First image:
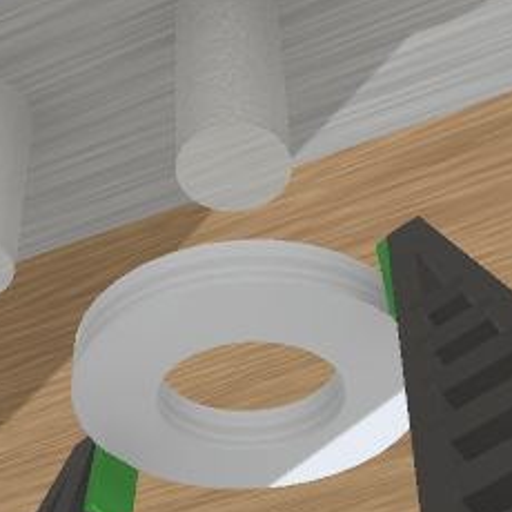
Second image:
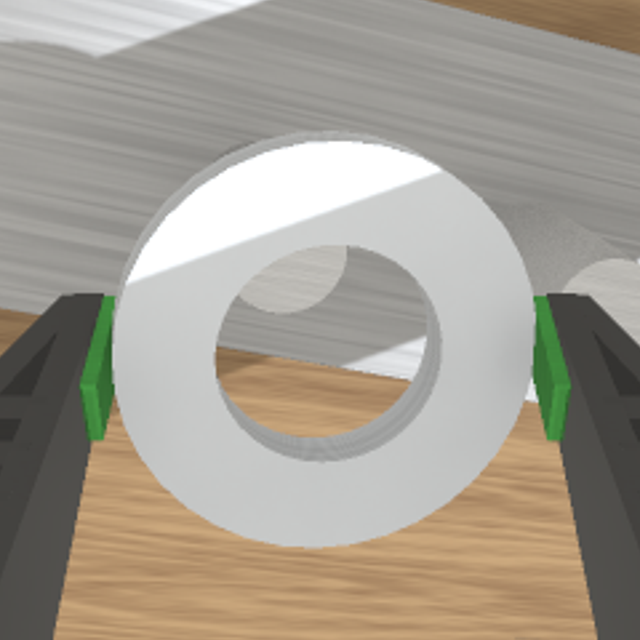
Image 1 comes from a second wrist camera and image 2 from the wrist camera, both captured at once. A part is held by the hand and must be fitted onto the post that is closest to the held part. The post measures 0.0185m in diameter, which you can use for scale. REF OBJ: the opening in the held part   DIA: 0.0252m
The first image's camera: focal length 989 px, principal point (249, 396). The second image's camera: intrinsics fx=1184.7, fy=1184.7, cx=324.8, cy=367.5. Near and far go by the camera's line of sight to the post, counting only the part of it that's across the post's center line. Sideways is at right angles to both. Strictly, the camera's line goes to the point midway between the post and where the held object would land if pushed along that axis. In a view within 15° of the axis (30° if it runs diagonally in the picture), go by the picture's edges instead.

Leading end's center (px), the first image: (249, 359)
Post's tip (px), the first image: (233, 169)
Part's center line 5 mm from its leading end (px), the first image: (250, 389)
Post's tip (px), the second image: (284, 252)
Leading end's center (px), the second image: (320, 336)
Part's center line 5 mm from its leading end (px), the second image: (327, 351)
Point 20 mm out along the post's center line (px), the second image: (305, 291)
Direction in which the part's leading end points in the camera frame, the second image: [-0.17, -0.35, 0.92]
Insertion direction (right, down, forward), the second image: [-0.16, -0.34, 0.92]
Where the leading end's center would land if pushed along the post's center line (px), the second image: (277, 252)
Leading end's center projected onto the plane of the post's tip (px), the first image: (239, 166)
